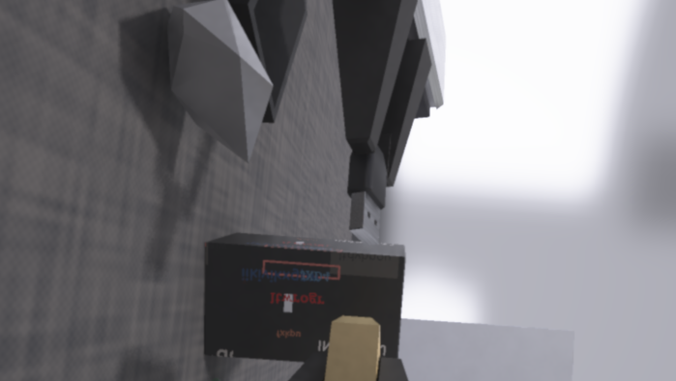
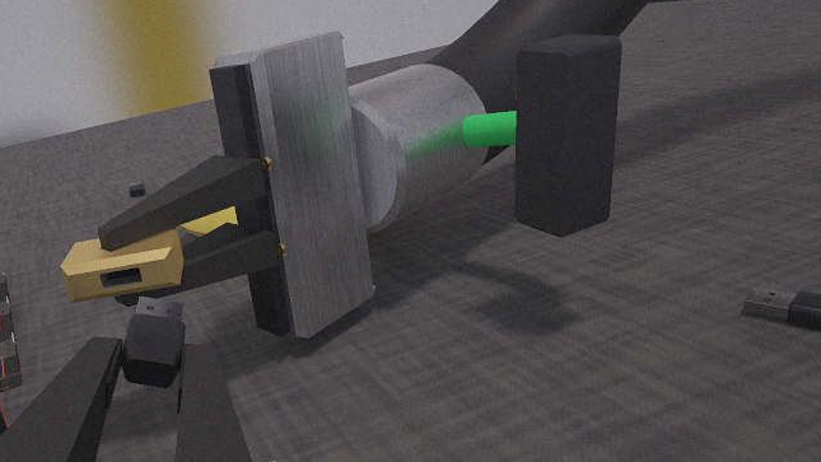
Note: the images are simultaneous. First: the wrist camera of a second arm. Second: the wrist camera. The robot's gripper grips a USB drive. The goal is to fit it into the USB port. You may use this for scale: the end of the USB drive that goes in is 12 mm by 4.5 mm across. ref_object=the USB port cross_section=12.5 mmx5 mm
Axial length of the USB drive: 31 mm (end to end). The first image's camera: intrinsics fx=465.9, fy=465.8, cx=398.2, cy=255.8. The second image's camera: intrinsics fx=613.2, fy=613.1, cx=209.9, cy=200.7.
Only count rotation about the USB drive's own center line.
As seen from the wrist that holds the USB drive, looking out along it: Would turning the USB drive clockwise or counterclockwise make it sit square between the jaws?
Counterclockwise
